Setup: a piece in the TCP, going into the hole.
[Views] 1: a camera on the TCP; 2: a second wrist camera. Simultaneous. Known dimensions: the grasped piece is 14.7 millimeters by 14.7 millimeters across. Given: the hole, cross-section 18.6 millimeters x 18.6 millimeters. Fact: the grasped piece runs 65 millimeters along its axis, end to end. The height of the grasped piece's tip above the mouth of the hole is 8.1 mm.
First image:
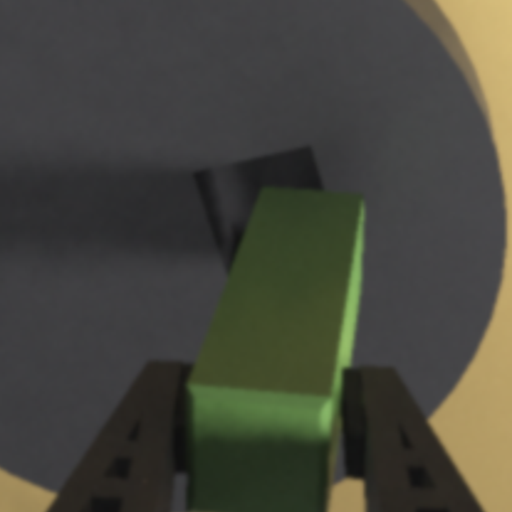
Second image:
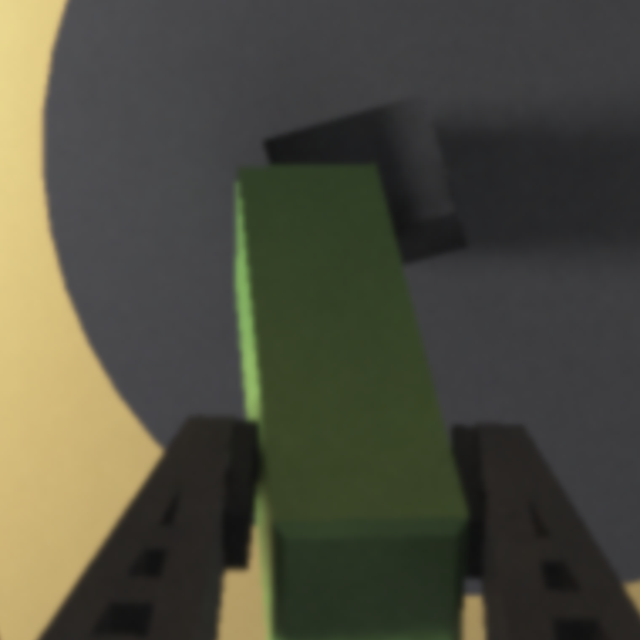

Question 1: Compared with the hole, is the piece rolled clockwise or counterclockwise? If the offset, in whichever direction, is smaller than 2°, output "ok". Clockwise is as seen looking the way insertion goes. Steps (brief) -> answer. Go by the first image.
Across its tip, its midline runs from (268, 232) to (355, 238)
Matched to the hole, that would run from (270, 244) to (354, 226)
So it's rolled about 17° clockwise
Answer: Clockwise
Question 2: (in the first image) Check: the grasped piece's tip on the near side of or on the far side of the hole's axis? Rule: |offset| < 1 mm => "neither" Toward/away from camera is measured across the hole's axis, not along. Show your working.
The first image: tip at (312, 235), hole at (268, 212)
The second image: tip at (304, 224), hole at (365, 194)
Let g be the gap along the axis, d the offset away from the first image's camera, and s the offset to the right in the first image
s ≈ 6.9 mm
In the first image it looks 2.3 mm out along the axis: 0.46 g + 0.89 d - 0.03 s = 2.3
In the second image it looks 2.0 mm out along the axis: 0.32 g - 0.91 d - 0.25 s = 2.0
Solving: g = 8.0 mm, d = -1.3 mm
Answer: Near side
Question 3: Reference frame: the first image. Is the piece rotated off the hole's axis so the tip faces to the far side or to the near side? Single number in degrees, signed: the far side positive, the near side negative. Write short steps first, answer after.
If it were straight, the piece would be seen about 28° from end-on
It's seen about 21° from end-on
Its rear end leans 28 - 21 = 7° to the near side, so its tip points to the far side
Answer: 7
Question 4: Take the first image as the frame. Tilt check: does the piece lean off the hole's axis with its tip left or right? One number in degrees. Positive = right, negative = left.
4
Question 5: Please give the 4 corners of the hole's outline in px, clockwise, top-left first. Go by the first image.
(192, 172), (310, 145), (343, 252), (227, 276)
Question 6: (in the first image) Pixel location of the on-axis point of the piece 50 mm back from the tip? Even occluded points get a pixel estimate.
(273, 392)
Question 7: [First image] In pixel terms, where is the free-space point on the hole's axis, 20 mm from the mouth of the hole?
(258, 278)
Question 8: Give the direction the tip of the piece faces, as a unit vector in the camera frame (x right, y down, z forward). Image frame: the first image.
[0.16, -0.22, 0.96]
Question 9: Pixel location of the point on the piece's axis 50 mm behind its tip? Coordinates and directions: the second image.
(349, 493)
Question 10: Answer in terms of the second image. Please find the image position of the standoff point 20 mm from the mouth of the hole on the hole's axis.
(376, 255)
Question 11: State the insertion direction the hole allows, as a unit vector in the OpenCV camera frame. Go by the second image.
[0.00, -0.21, 0.98]
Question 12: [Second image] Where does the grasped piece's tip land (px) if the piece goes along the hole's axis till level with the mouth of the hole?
(302, 200)
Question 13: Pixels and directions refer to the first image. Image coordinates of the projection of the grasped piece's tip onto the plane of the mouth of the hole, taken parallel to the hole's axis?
(314, 210)
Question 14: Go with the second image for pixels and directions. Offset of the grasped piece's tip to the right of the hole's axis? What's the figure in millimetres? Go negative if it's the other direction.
-7.0
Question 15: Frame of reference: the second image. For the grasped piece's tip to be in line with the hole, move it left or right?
Right
